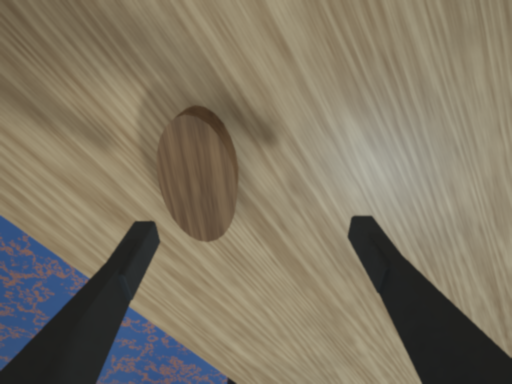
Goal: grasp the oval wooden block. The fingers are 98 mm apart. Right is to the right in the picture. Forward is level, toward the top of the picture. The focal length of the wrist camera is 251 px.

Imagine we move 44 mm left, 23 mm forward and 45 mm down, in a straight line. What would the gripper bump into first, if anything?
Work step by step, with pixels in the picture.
Path of the gripper's tip: (254, 229) to (182, 156)
Height above the table: 68 mm to 23 mm
Nothing is in the way.
Answer: Nothing

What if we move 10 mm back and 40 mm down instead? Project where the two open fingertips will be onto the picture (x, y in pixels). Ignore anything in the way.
(180, 207) and (325, 203)

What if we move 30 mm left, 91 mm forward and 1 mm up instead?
(14, 15) and (308, 10)

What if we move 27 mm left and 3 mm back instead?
(105, 237) and (295, 232)

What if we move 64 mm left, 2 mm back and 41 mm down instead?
(80, 196) and (230, 193)

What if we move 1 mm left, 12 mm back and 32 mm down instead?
(176, 216) and (327, 212)

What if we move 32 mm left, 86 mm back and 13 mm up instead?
(125, 355) and (280, 350)

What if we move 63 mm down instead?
(185, 179) and (319, 175)

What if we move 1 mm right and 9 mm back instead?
(163, 245) and (348, 240)
